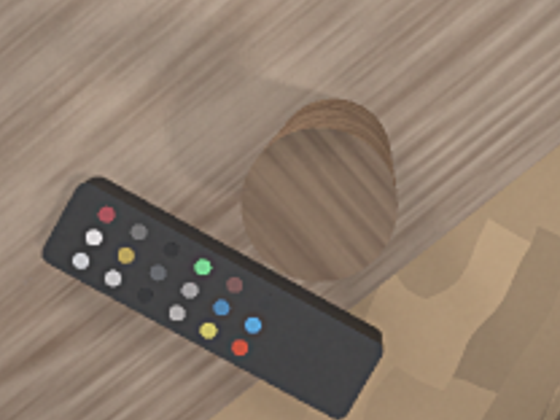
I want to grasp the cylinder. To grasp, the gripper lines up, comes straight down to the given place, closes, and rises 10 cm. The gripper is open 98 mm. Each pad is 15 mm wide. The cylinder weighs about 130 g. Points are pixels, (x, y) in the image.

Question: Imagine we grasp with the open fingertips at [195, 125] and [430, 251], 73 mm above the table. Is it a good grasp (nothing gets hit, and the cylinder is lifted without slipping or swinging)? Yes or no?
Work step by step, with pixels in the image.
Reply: Way in: clear.
The fingers overlap it by 27 mm from their tips.
Width at the pads: 52 mm
Once gripped, the pads press on it head-on.
Weight: about 130 g
Center of mass: [327, 176], 2 mm horizontally from the middle of where it's gripped
The pads can hold that.
Answer: Yes
